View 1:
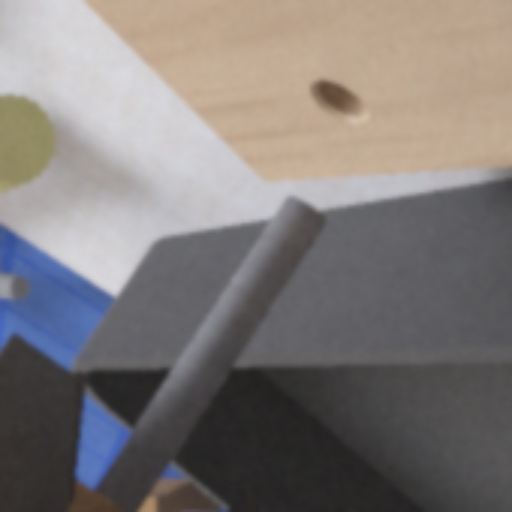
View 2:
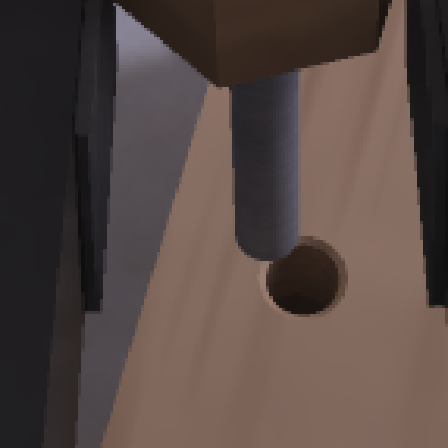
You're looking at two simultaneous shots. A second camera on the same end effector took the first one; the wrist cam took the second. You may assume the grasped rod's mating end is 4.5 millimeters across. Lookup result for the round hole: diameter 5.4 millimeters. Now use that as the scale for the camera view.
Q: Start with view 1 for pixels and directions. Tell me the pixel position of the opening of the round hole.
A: (339, 102)

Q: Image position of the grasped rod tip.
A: (307, 208)

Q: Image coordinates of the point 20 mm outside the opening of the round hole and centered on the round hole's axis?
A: (234, 265)

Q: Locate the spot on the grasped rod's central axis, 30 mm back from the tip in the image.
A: (129, 480)

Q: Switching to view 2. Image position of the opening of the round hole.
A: (303, 277)

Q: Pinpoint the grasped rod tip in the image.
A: (267, 233)

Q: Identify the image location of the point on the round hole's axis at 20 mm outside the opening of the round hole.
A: (314, 185)

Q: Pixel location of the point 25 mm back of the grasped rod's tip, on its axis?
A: (262, 32)

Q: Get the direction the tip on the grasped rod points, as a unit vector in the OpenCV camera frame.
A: [0.00, 0.61, 0.79]

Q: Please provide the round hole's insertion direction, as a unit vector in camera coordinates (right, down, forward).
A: [-0.04, 0.44, 0.90]

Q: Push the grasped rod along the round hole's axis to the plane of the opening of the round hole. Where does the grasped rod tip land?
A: (263, 282)

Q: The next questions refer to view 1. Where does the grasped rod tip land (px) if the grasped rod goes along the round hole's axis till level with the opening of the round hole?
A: (363, 119)

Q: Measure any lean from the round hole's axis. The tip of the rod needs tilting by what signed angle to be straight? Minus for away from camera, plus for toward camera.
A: -12°

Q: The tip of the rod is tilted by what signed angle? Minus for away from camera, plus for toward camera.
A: +12°

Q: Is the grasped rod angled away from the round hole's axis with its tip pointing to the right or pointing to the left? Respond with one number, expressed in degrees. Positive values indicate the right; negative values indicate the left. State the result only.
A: +1

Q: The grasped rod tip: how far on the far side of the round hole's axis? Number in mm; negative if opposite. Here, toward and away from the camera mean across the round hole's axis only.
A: 0

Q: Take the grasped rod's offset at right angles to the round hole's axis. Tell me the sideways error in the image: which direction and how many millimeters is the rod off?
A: Right, 3 mm

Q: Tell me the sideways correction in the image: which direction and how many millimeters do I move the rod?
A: Left, 3 mm

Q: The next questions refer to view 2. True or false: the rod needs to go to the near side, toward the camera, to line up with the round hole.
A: False
